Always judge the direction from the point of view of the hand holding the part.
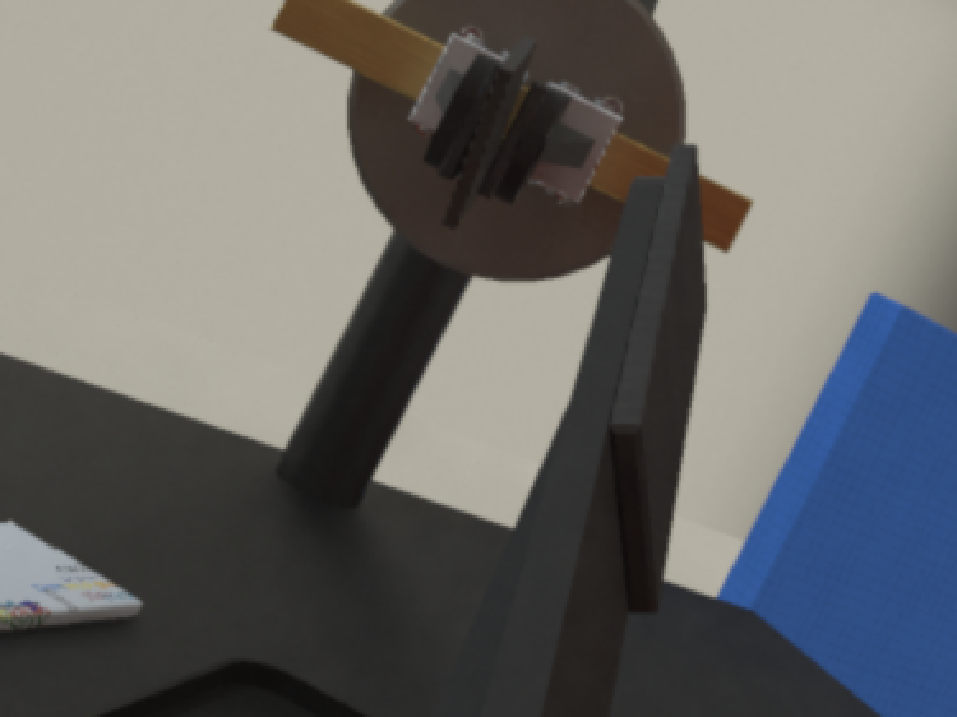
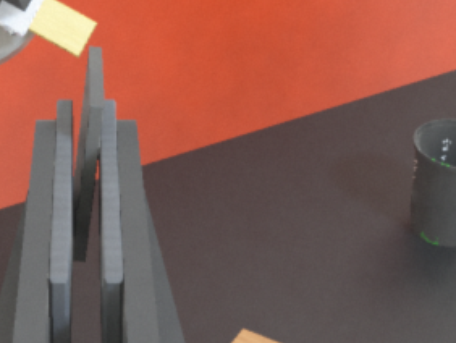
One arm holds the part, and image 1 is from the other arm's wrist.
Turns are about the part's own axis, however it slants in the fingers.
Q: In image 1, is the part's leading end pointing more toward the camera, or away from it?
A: Toward

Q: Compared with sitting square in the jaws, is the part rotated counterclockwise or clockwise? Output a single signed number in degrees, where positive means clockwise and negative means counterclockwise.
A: 6

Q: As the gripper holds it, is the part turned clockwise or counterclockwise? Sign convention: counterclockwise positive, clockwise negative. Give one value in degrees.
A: -6
